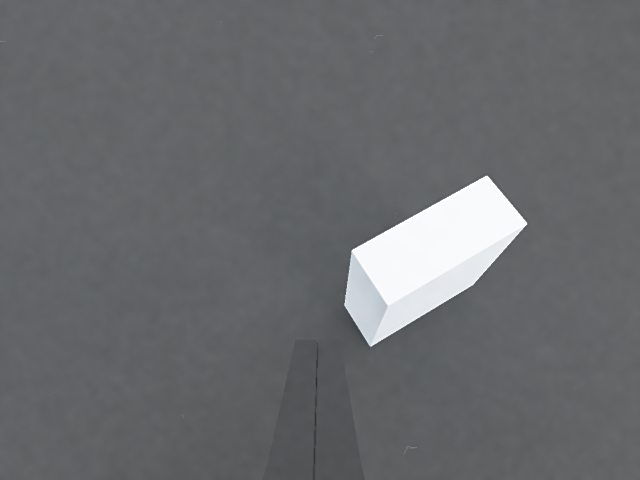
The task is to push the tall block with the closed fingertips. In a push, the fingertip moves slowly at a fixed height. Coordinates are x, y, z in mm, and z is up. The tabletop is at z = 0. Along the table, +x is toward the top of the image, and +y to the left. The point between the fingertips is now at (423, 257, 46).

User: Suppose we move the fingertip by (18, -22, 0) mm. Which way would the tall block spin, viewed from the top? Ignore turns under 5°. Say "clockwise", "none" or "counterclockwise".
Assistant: none

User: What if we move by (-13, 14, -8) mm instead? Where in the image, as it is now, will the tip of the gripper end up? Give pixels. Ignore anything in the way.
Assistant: (272, 402)

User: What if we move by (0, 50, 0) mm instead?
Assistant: (156, 354)

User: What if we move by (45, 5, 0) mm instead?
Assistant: (303, 223)

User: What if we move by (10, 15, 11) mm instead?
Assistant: (267, 313)

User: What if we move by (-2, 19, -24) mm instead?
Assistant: (263, 372)

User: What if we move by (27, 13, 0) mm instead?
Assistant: (277, 270)
